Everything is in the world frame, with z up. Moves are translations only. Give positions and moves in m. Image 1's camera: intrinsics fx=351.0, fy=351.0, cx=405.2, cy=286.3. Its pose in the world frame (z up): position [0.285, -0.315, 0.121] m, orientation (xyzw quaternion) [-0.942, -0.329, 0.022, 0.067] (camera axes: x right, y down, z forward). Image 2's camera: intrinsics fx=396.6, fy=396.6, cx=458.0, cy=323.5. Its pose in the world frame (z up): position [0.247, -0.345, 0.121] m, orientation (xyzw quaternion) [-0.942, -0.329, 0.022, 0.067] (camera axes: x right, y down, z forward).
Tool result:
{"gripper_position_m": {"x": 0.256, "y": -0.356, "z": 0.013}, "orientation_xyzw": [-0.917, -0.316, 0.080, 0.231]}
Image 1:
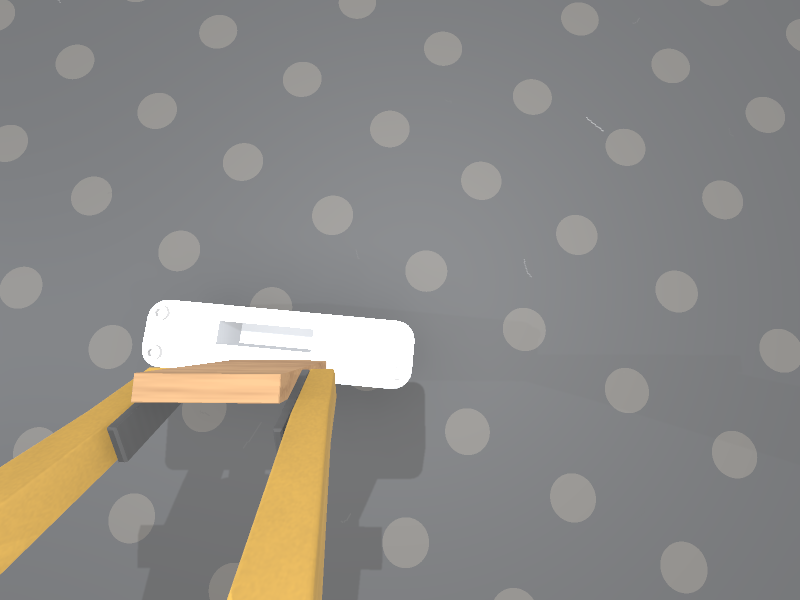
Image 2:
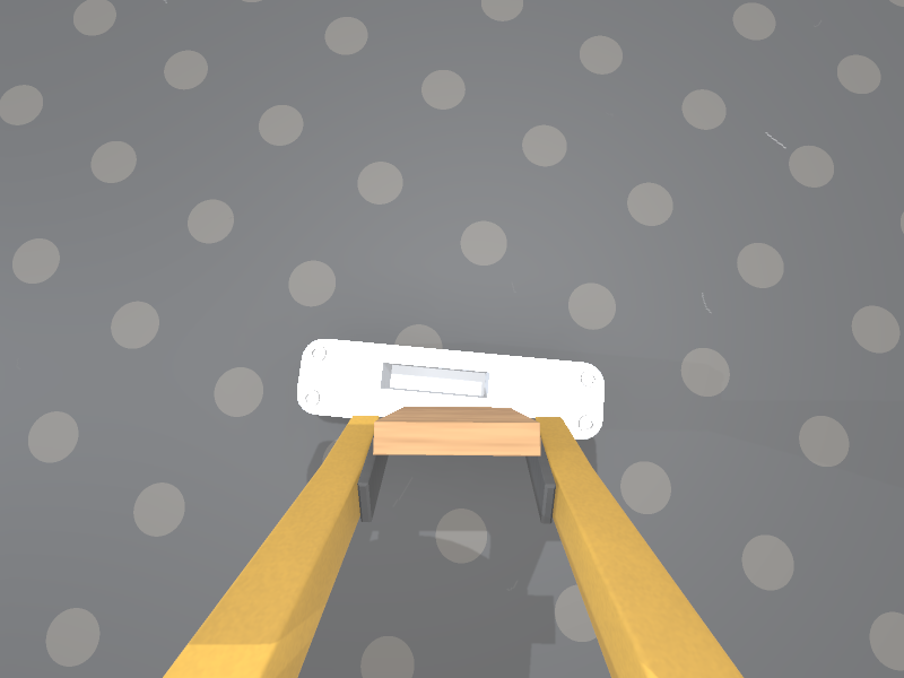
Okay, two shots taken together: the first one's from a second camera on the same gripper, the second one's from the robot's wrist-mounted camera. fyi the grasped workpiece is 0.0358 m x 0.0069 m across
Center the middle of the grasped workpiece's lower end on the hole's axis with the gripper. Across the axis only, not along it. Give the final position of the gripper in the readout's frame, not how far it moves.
{"x": 0.242, "y": -0.351, "z": 0.013}

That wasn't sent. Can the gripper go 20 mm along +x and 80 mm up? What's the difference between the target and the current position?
{"x": 0.020, "y": 0.000, "z": 0.080}
